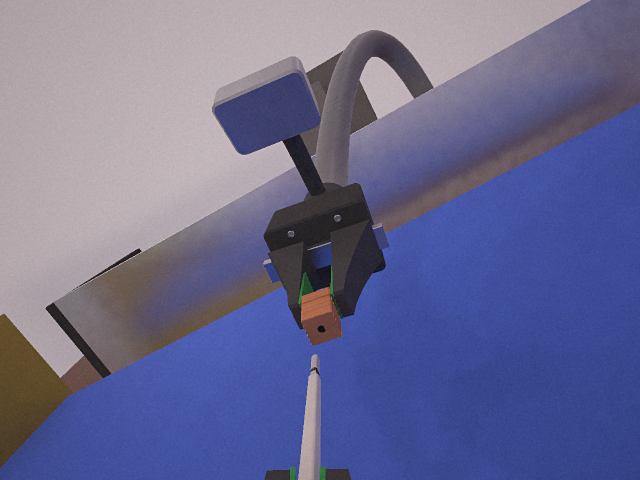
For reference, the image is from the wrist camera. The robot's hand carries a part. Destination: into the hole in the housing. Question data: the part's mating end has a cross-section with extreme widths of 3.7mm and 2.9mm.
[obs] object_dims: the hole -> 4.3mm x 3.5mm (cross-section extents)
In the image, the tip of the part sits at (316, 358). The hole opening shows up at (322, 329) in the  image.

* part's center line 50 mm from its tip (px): (310, 467)
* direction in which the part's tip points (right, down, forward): [0.04, -0.29, 0.95]
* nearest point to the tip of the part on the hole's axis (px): (324, 365)
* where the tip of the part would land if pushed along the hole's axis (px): (314, 322)

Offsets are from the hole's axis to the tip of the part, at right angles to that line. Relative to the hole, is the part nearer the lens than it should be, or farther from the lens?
Nearer

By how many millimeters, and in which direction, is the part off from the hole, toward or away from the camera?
4.2 mm toward the camera

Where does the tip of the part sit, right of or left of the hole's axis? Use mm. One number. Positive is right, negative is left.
-3.4

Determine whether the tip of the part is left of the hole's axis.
yes

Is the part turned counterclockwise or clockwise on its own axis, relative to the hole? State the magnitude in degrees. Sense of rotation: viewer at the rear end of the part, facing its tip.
Hard to tell from this view: somewhere between 10.0 deg clockwise and 26.0 deg counterclockwise. A closer look or another angle would help.

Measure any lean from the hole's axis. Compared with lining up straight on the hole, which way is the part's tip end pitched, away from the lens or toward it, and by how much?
Away from the lens, 5.1°

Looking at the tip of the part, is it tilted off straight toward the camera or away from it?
Away

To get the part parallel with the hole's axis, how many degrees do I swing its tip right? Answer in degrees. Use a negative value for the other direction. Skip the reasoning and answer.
-3.4
